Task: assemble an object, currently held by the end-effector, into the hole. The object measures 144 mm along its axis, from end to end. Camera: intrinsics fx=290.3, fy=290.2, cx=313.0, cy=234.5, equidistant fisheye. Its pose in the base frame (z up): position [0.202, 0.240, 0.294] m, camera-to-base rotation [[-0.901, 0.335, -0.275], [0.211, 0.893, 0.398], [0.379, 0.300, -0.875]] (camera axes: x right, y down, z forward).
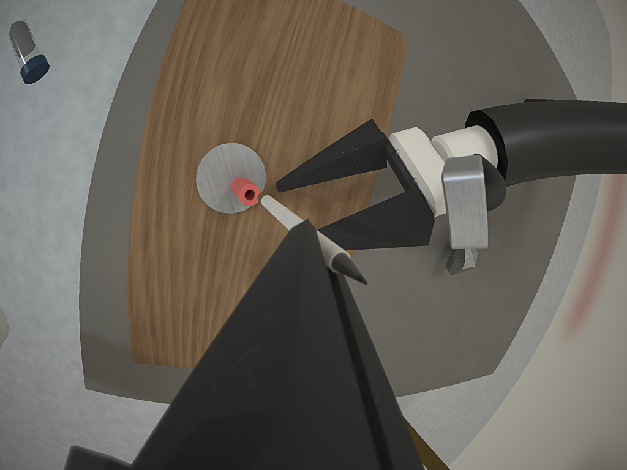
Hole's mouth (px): (250, 195)
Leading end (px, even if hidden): (262, 197)
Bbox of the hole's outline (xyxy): [244, 189, 255, 200]
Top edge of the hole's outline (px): (249, 189)
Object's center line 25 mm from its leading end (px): (270, 204)
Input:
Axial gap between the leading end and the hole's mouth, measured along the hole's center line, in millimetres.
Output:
Unclear from nearly end-on: roughly 22 to 47 mm. A look from the side would help.
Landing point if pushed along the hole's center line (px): (255, 191)
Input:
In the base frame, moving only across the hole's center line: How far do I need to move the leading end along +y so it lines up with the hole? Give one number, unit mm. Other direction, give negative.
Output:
+1.3
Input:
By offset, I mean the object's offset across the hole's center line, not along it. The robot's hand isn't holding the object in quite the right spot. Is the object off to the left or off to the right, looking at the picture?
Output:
It's off to the right.
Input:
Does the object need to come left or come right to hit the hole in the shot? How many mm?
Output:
Left, 5.0 mm
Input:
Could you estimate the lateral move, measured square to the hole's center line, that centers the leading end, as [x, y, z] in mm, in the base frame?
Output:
[5.4, 1.3, 0.0]
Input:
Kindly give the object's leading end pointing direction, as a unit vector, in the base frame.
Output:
[0.00, 0.00, -1.00]
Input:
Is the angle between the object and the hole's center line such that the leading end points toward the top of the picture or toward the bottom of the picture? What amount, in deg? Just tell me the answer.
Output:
0°
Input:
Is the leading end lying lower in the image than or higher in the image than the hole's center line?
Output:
Higher
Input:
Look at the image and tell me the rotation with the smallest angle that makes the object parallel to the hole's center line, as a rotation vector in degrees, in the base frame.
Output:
[0, 0, 0]
